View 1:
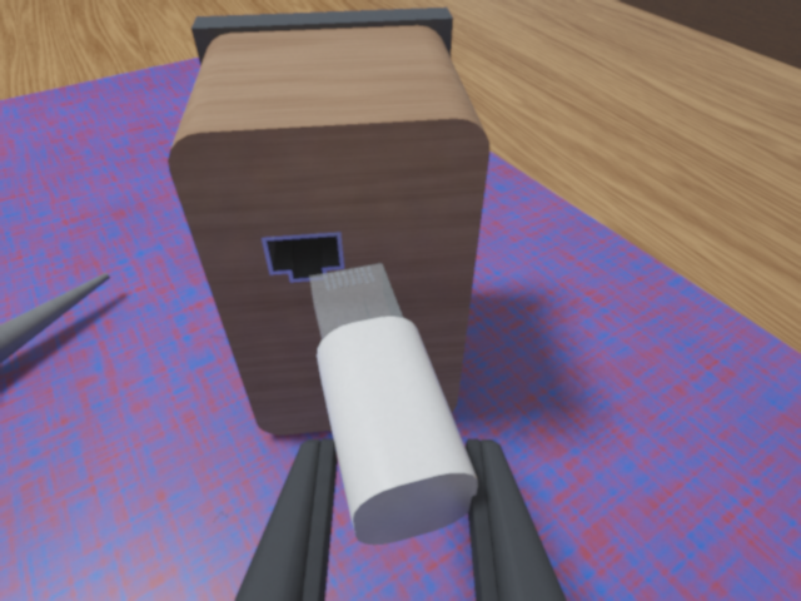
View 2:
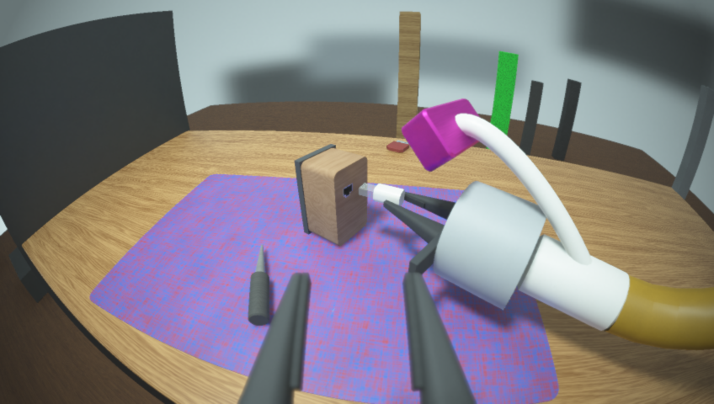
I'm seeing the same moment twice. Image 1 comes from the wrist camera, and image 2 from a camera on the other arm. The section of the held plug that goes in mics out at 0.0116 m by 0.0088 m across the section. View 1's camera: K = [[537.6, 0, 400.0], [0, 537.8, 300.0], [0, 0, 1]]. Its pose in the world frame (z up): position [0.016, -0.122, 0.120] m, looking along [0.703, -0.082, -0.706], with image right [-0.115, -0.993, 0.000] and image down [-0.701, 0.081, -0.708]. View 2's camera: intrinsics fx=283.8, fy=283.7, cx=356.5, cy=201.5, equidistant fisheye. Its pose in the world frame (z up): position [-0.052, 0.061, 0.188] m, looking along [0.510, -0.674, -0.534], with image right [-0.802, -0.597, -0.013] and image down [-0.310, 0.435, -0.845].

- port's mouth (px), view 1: (304, 253)
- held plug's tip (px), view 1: (347, 283)
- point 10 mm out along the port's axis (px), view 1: (303, 293)
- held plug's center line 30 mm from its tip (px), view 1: (395, 443)
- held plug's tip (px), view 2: (361, 188)
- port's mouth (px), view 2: (347, 190)
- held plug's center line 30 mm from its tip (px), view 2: (392, 196)
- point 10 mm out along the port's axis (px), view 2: (356, 193)
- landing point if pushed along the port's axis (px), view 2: (352, 185)
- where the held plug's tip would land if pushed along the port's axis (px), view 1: (344, 244)
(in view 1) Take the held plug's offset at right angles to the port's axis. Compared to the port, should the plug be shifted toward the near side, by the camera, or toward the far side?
Toward the far side, 2 mm.
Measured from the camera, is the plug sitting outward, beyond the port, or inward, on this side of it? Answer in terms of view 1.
Inward
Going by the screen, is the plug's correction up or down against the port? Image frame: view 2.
The correction is down on the screen.
